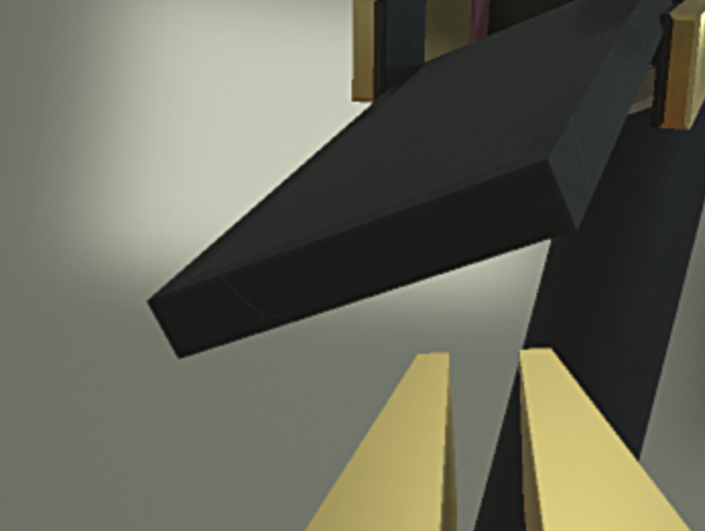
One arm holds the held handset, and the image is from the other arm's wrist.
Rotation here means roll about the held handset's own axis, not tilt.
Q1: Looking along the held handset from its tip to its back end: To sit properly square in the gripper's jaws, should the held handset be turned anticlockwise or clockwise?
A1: clockwise
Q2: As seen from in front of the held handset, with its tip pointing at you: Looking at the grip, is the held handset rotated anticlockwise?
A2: yes
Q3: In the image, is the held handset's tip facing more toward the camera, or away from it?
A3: toward
